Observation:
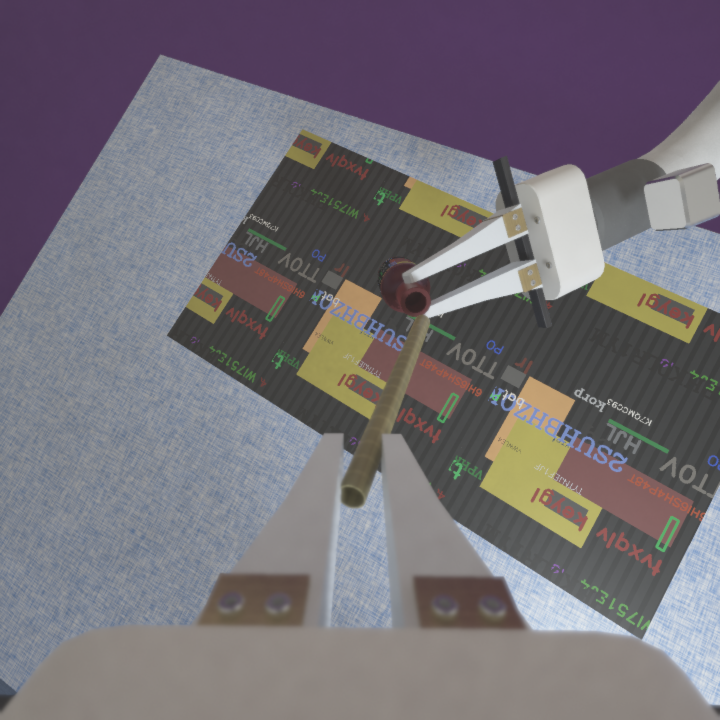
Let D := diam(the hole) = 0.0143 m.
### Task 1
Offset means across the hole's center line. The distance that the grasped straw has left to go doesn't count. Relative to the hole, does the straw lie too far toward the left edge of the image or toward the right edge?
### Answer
It lies too far toward the right edge.
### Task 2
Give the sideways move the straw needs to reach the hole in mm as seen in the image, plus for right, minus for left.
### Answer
-3 mm
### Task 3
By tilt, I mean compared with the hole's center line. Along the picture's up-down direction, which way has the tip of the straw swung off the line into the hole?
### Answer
Upward
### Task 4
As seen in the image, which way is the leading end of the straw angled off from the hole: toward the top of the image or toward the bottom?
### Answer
top
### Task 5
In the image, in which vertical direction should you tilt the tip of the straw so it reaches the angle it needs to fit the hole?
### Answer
Down
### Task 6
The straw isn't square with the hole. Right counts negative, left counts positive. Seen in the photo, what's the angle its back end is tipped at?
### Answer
16°
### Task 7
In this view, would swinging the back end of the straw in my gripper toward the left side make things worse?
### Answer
Yes
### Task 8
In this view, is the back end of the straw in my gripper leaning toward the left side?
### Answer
Yes
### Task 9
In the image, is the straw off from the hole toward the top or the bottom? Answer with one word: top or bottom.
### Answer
bottom
